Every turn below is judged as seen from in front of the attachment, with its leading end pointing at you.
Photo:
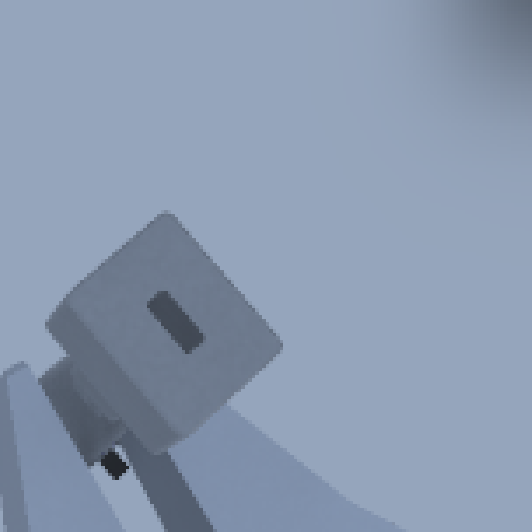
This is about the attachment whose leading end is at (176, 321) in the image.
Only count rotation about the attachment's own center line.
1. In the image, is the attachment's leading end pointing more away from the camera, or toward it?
toward

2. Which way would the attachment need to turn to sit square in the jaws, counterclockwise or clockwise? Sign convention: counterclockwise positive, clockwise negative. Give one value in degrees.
-11.2
